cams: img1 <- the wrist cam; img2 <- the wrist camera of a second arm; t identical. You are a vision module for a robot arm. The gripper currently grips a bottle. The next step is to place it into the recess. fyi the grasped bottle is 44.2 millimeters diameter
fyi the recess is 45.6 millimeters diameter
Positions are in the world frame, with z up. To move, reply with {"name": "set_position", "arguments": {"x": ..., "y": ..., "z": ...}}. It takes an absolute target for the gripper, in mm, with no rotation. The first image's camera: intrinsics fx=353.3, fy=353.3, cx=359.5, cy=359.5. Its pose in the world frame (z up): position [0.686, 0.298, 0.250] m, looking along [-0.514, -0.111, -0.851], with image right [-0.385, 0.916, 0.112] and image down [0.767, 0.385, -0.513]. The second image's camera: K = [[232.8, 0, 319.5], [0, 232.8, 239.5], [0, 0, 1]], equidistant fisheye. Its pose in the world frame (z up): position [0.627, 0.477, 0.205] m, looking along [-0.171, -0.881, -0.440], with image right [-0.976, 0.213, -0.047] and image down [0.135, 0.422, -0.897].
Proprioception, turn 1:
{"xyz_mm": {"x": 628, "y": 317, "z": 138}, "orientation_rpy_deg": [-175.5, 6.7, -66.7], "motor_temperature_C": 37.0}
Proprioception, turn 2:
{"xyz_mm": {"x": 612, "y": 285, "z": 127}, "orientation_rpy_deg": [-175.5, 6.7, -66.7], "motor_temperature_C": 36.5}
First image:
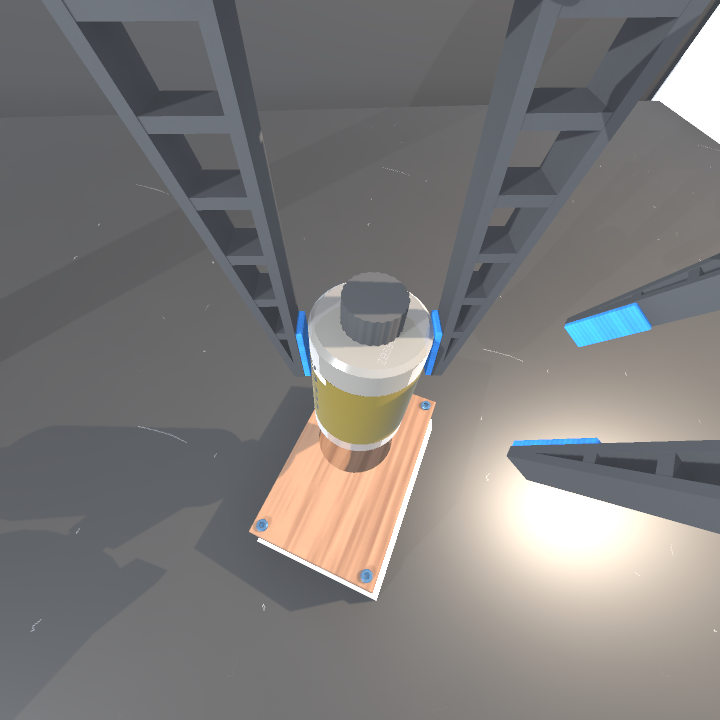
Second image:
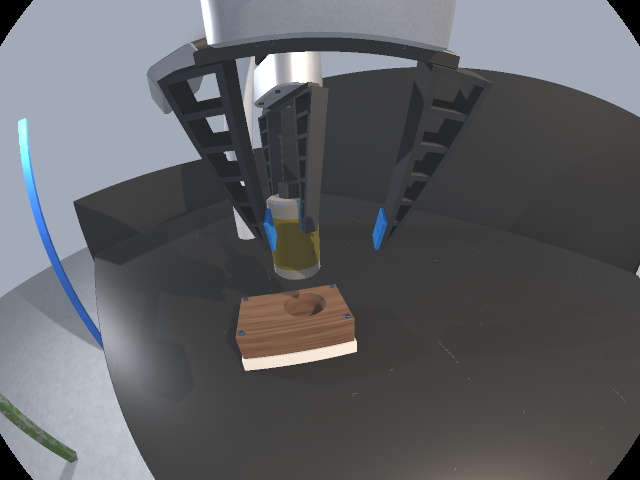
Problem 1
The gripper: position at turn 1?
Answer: {"x": 628, "y": 317, "z": 138}

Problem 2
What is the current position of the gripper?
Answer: {"x": 612, "y": 285, "z": 127}

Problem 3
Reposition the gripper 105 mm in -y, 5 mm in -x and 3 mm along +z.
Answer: {"name": "set_position", "arguments": {"x": 607, "y": 180, "z": 130}}
